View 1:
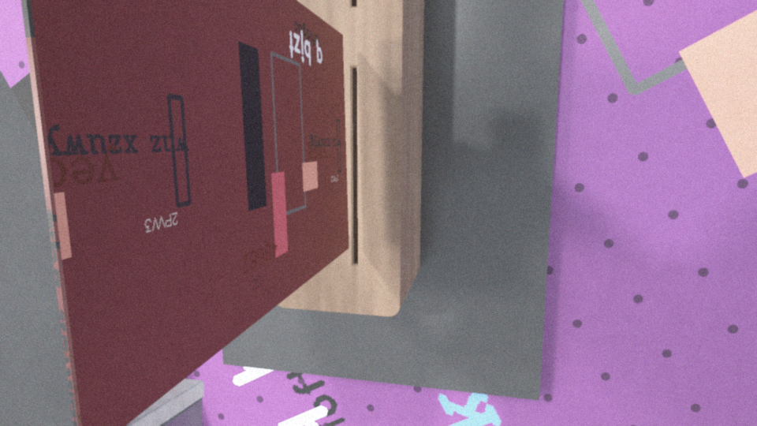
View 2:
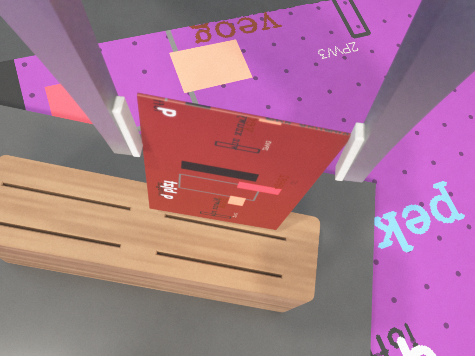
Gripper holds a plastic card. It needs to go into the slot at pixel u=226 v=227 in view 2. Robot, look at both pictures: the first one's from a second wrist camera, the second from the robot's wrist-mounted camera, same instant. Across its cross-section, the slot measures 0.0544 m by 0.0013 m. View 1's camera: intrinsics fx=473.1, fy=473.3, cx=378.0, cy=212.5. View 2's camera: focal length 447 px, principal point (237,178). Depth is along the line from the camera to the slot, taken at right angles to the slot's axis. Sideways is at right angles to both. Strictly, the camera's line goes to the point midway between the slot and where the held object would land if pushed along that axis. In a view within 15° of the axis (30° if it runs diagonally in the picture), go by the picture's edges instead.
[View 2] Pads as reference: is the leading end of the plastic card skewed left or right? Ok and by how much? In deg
Left, 8°
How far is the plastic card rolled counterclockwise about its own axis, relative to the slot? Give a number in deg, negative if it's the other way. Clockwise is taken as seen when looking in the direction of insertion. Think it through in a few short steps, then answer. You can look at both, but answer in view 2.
Across its leading end, its midline runs from (153,208) to (272,228)
Matched to the slot, that would run from (153,206) to (272,230)
So it's rolled about 1° counterclockwise
=> 1
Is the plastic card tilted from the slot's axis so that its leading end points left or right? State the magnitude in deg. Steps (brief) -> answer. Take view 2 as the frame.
Leading end at (213,218)
50 mm back along its center line: (228,172)
If it were straight, that would be at (229,172)
The difference has a component of 1.2 px left
At about 3.13 px/mm, that's 1.2 / 3.13 = 0.4 mm
Its rear end leans asin(0.4 / 50) = 0° that way
=> 0°
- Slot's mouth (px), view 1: (354,168)
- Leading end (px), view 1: (344,145)
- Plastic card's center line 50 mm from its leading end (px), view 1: (252,147)
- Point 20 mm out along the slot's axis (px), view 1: (332,174)
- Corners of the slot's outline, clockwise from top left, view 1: (351,71), (356,70), (357,260), (353,260)
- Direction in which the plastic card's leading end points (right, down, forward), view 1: [0.22, -0.15, 0.97]
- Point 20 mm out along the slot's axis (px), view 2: (233,213)
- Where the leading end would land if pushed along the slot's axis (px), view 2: (211,224)
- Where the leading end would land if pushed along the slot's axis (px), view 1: (353,144)
